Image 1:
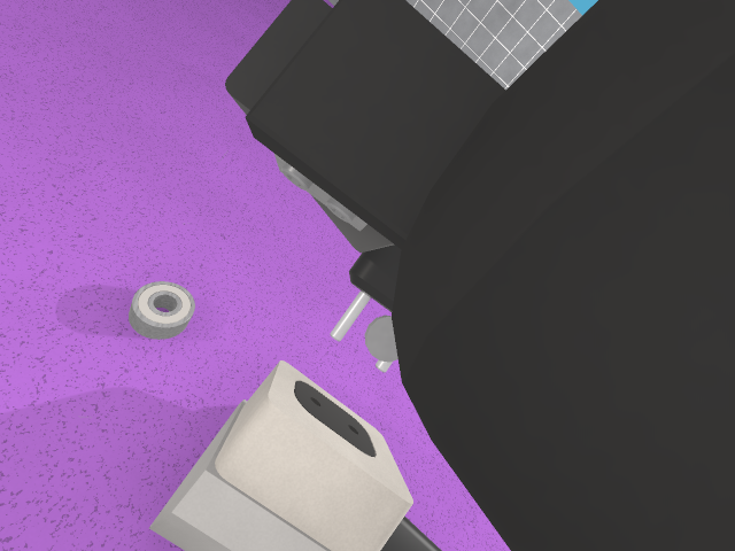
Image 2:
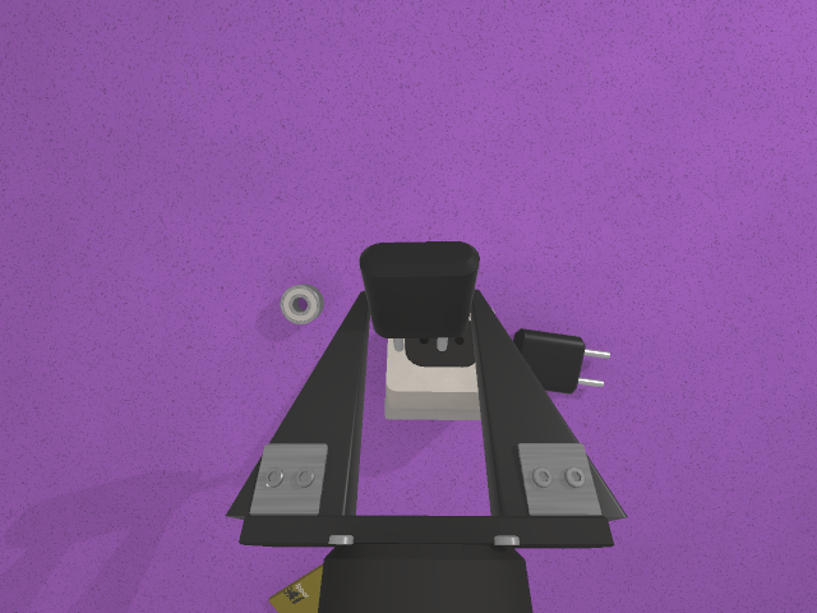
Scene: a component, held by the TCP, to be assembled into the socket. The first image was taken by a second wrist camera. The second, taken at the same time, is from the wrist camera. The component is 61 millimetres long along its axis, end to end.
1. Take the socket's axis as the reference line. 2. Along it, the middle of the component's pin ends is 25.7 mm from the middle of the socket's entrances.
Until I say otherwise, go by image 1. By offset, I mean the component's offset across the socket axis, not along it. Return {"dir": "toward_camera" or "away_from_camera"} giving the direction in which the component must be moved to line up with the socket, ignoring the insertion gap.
{"dir": "away_from_camera"}
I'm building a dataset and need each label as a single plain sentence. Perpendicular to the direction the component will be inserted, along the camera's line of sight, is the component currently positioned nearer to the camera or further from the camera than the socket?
It is positioned nearer to the camera.
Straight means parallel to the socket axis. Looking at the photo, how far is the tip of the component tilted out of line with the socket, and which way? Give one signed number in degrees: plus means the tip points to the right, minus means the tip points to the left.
2.8°
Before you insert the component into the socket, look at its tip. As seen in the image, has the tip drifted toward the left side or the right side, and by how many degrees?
The right side, 2.8 degrees
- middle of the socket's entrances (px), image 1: (334, 415)
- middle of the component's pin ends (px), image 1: (357, 354)
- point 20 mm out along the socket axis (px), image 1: (366, 374)
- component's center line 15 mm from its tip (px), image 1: (382, 317)
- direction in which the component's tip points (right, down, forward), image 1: [-0.58, 0.81, -0.10]
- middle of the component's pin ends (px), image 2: (420, 347)
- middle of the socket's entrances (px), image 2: (441, 340)
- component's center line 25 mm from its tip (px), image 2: (420, 316)
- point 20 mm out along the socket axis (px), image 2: (445, 319)
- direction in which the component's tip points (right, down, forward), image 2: [0.03, 0.57, 0.82]
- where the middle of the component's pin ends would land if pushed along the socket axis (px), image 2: (417, 372)
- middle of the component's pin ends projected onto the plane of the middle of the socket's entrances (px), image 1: (308, 417)
